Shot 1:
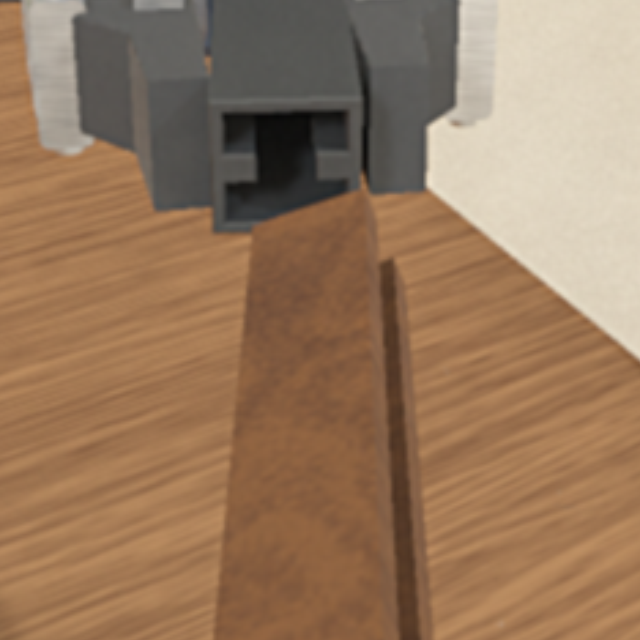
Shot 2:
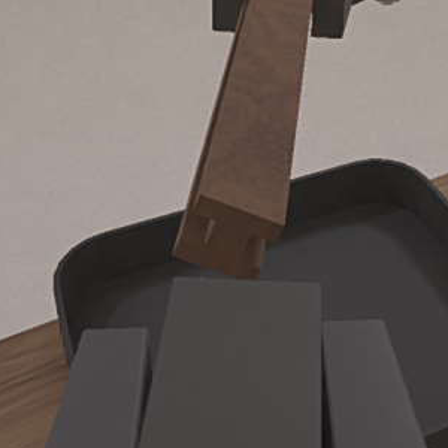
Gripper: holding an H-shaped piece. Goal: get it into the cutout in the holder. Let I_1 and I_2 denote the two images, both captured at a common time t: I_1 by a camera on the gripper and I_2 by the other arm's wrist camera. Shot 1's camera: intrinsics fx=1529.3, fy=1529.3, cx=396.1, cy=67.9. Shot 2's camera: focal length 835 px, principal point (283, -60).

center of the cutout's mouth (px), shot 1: (286, 167)
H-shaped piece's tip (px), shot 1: (329, 255)
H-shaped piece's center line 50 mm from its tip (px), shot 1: (328, 541)
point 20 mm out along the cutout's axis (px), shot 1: (289, 246)
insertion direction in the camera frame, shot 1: [-0.09, -0.41, 0.91]
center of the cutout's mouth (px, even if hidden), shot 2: (247, 330)
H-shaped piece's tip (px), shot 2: (227, 240)
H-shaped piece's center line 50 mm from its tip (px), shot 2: (262, 69)
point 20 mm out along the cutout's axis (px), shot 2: (257, 226)
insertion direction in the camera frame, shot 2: [-0.04, 0.41, -0.91]
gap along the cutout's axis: 18.8 mm
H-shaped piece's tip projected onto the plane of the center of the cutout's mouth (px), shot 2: (213, 340)
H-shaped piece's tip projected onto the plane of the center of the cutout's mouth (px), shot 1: (322, 181)
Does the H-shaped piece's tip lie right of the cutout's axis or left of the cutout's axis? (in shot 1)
right
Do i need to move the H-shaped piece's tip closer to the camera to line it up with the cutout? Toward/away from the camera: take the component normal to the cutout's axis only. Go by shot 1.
yes
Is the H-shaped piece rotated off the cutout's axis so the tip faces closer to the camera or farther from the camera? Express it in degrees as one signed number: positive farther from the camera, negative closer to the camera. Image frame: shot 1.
0
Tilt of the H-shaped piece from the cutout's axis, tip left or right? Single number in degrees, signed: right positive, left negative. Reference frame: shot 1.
3
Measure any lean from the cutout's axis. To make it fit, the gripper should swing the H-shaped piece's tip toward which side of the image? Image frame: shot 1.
Left
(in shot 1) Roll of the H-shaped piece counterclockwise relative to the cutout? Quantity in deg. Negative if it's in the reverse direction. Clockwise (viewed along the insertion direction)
21
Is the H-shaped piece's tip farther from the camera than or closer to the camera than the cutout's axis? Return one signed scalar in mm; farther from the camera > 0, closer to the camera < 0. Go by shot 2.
2.6
